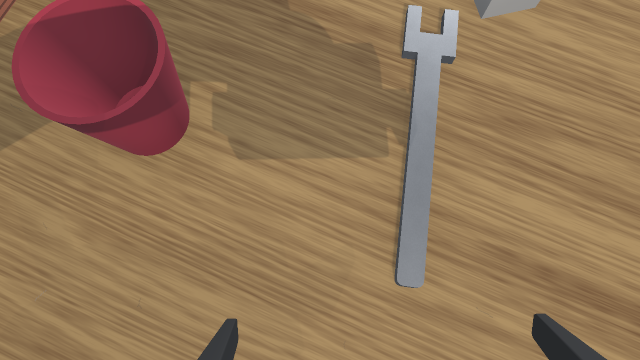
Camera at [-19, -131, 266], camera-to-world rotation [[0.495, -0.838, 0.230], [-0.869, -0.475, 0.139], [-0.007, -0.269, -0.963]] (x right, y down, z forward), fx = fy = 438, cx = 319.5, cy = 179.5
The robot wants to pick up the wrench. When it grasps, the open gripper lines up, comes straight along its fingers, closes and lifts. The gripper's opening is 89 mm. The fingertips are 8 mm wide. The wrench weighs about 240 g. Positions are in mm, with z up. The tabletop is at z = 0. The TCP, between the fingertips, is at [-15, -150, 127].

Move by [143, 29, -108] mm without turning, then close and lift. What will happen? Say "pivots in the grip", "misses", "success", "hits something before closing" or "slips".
misses

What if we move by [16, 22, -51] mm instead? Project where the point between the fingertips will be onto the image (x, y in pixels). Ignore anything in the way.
[339, 259]

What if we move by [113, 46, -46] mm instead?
[395, 55]

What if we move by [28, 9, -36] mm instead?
[385, 245]
